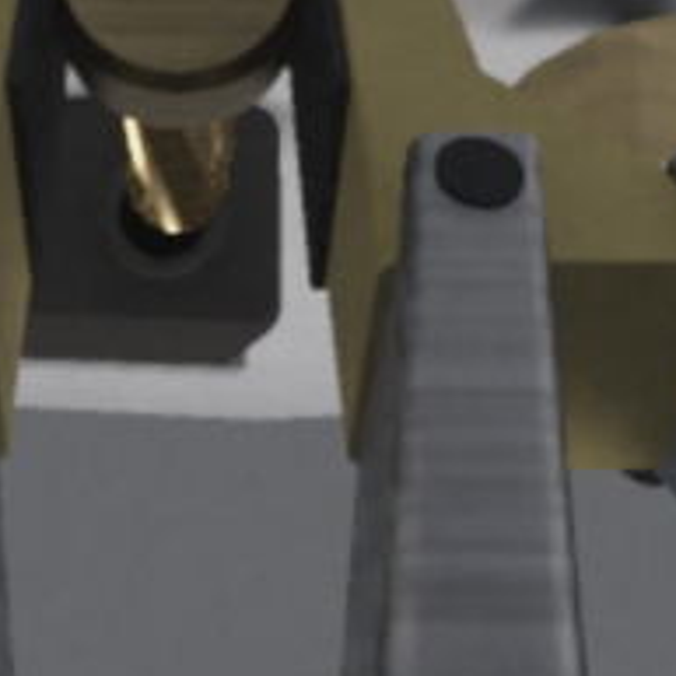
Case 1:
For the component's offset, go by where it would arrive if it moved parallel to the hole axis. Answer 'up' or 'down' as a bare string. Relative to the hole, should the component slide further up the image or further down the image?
up

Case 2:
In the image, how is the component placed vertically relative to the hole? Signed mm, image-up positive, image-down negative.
-2.5 mm

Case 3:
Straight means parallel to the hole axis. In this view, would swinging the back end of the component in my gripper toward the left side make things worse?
Yes
